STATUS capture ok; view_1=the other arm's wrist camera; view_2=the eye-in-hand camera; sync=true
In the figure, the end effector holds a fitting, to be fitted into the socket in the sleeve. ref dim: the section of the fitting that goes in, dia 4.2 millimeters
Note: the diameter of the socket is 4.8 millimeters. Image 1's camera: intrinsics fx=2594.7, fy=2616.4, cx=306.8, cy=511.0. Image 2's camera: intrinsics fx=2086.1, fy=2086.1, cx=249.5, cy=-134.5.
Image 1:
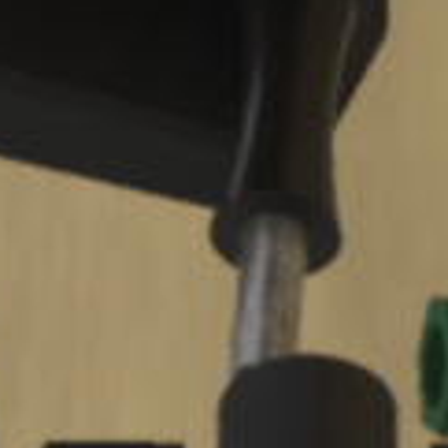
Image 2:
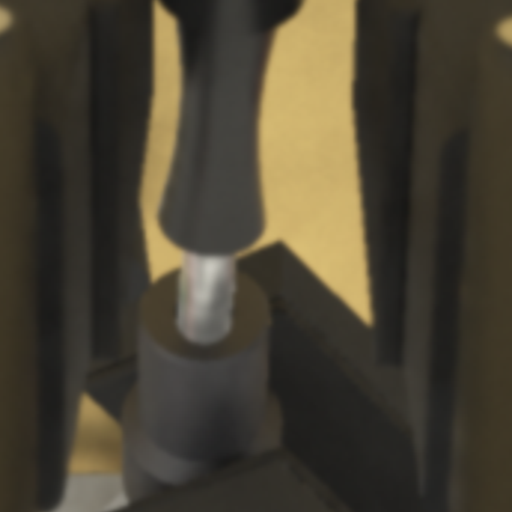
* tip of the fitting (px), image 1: (260, 384)
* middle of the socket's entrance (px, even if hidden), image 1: (307, 408)
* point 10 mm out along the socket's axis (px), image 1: (307, 284)
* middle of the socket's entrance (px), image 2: (204, 311)
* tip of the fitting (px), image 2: (203, 324)
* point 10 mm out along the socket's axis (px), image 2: (206, 229)
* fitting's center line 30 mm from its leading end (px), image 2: (226, 34)
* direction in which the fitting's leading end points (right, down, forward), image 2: [-0.07, 0.82, 0.57]
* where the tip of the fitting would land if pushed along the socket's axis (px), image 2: (203, 339)
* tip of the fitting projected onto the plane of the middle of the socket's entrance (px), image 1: (259, 408)

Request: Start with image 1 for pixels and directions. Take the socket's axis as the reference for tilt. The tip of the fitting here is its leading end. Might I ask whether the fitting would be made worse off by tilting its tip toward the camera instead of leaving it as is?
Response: No

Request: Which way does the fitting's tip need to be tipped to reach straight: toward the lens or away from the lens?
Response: Toward the lens, by 2°.

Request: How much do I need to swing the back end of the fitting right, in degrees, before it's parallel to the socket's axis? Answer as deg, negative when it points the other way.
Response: -4

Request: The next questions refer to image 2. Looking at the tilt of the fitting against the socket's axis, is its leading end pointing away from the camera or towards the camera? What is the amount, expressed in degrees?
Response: towards, 4 degrees

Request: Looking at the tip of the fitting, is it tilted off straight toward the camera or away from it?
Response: Toward
